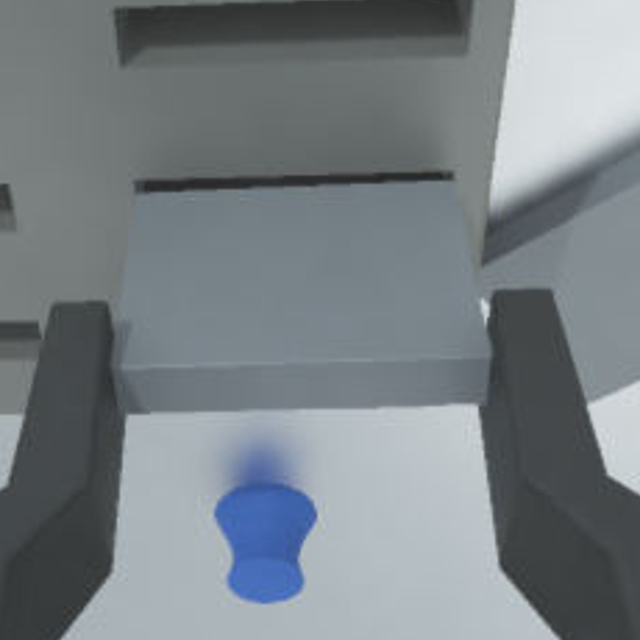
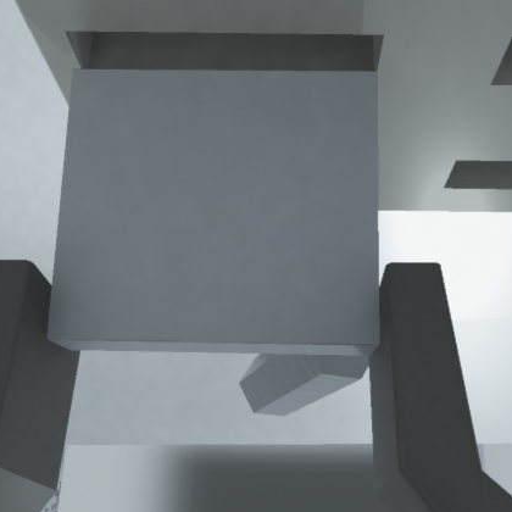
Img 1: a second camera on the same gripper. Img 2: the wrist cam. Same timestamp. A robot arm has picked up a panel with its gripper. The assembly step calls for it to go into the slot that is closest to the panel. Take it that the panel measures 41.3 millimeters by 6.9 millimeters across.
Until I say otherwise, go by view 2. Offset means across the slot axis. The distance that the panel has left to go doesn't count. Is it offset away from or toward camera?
Away

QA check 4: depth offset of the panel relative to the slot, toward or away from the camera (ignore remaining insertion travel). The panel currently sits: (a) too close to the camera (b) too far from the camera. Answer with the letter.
b

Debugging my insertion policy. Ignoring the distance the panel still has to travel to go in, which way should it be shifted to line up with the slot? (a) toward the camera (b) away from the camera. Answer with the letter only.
a

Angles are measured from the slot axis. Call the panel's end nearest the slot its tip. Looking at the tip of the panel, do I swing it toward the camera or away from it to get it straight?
Away

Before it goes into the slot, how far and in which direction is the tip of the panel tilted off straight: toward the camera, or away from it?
7.4° toward the camera
